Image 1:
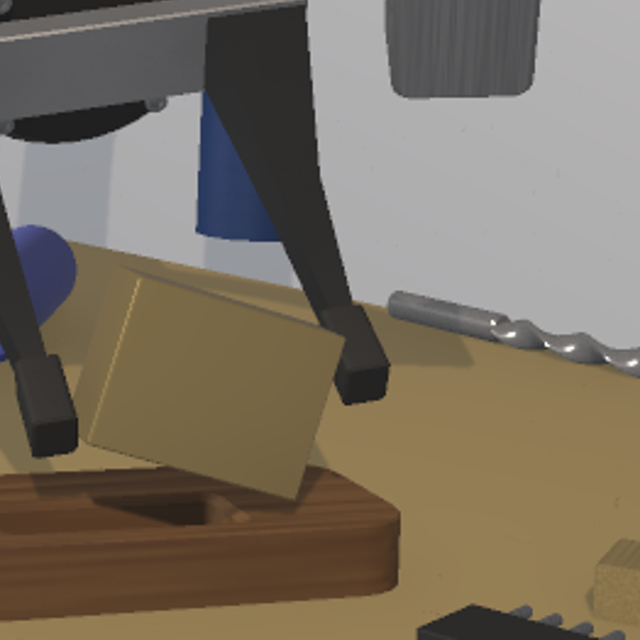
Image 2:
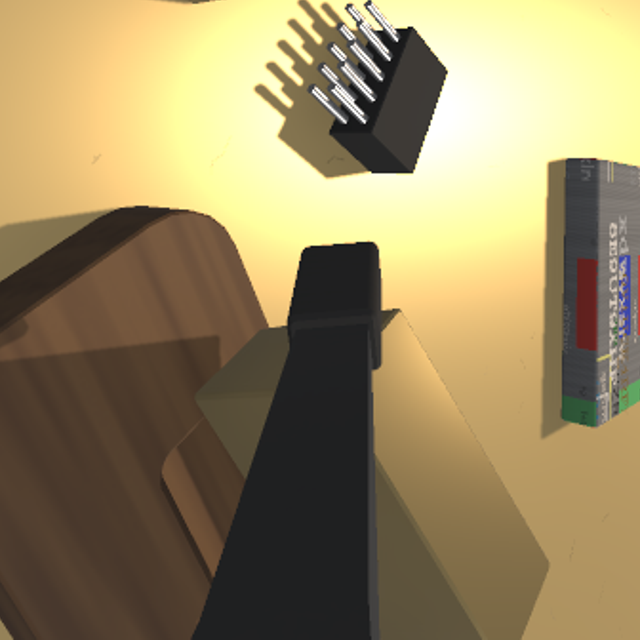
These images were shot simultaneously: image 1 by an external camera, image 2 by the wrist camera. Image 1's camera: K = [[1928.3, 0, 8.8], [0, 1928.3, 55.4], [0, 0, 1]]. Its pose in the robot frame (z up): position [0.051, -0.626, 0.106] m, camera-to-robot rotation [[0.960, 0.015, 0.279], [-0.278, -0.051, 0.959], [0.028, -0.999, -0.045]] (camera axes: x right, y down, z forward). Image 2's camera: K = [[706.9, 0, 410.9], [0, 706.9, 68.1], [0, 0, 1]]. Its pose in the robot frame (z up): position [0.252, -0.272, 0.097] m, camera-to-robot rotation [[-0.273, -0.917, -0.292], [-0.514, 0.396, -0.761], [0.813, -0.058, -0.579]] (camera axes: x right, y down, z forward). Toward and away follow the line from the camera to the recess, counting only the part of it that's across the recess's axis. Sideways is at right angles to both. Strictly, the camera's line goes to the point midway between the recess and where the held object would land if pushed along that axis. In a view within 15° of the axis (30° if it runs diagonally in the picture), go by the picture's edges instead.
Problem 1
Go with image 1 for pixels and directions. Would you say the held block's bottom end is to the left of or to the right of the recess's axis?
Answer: right
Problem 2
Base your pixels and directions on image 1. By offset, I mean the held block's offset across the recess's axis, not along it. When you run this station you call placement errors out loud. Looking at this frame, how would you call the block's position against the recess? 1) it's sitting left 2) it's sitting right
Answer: 2
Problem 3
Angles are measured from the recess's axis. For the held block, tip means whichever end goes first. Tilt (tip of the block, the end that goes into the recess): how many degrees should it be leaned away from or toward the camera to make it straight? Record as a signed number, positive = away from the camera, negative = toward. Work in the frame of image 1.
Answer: 5.5°
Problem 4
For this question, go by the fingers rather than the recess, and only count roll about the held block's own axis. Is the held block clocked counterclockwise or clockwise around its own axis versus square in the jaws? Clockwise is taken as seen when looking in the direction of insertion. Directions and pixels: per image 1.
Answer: counterclockwise
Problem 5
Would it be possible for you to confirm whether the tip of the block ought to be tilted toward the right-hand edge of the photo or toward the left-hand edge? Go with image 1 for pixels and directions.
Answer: It ought to be tilted toward the right-hand edge.
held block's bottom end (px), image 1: [179, 463]
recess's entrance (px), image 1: [114, 512]
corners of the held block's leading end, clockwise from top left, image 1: [62, 425], [264, 480], [296, 502], [87, 445]
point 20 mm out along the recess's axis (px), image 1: [118, 398]
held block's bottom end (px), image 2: [299, 474]
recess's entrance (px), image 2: [259, 529]
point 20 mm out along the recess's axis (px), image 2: [362, 577]
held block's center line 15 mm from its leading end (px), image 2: [369, 478]
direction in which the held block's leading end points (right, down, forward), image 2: [-0.71, 0.32, 0.63]
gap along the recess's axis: 9.3 mm
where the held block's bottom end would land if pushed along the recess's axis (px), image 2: [255, 457]
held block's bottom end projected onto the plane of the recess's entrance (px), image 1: [177, 516]
